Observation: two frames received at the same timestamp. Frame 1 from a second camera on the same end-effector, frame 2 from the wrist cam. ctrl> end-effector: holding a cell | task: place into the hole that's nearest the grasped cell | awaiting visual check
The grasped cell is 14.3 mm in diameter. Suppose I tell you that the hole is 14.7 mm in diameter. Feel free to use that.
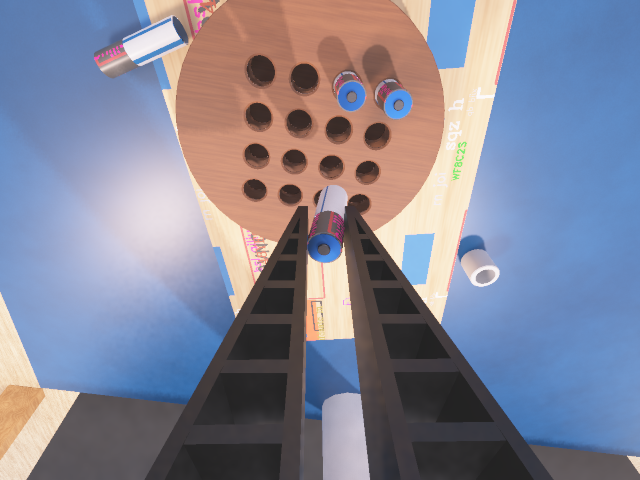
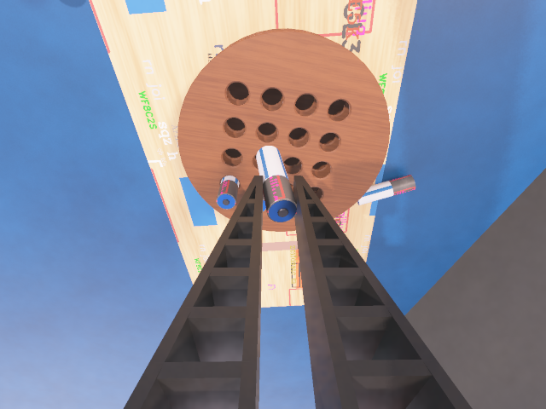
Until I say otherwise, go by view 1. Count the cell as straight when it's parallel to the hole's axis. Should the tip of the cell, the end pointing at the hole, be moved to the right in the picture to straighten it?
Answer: No
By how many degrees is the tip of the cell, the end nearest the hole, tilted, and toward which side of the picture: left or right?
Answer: 7° to the right
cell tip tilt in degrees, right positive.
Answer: 7
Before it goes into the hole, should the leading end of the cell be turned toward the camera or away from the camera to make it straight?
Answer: toward
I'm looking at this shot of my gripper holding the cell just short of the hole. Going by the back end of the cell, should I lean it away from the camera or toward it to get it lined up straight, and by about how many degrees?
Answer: Away from the camera, 6°
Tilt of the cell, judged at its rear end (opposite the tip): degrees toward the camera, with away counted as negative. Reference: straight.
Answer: 6°
